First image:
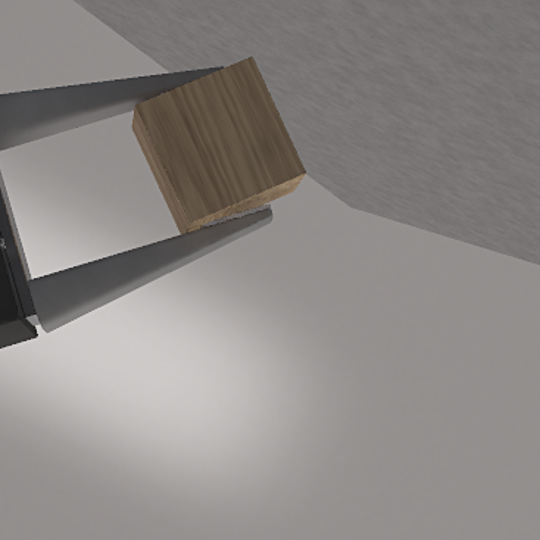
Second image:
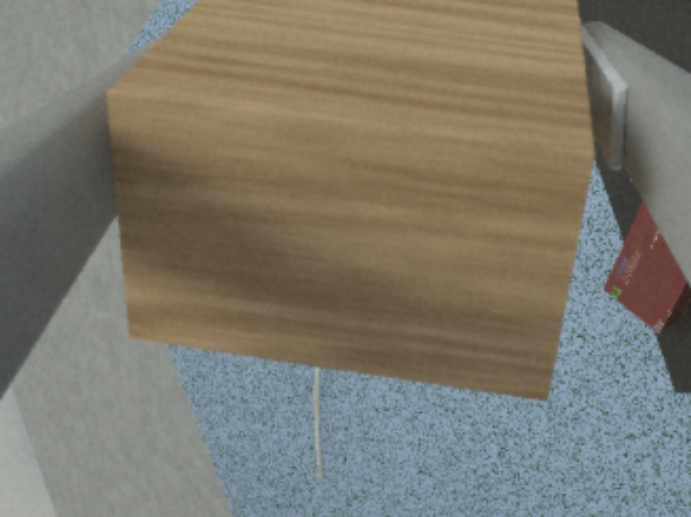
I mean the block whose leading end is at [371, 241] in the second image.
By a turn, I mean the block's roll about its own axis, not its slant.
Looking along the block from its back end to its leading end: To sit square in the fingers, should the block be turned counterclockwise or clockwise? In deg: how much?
Counterclockwise, 9 degrees
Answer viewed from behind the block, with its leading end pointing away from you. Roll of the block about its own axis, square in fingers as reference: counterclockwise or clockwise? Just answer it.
Clockwise
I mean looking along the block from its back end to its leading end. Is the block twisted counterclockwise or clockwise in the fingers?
Clockwise
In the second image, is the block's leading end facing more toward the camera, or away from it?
Away
